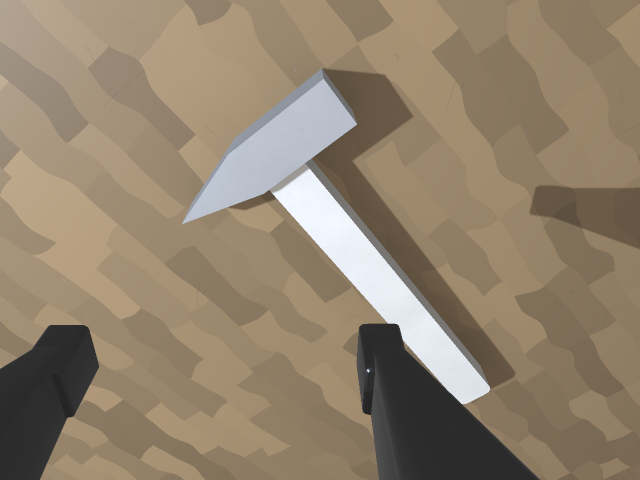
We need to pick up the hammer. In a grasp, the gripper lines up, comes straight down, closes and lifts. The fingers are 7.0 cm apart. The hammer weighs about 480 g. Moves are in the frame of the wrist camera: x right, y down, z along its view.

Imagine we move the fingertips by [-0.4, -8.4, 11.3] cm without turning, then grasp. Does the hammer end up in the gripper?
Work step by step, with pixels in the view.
Open fingertips: [192, 128] and [333, 129]
Their height above the table: 1.1 cm
Way in: a finger hits the hammer at [356, 123].
Answer: No

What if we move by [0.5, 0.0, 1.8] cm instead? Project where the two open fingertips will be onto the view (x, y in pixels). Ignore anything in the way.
[137, 333] and [367, 332]

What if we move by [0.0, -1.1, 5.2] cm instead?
[159, 286] and [346, 286]
